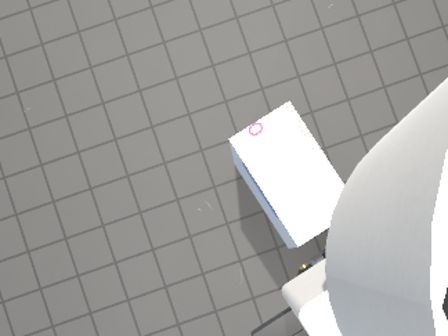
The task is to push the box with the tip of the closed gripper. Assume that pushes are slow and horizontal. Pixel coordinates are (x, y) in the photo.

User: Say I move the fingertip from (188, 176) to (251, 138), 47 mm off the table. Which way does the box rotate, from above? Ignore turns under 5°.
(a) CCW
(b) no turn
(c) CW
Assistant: c
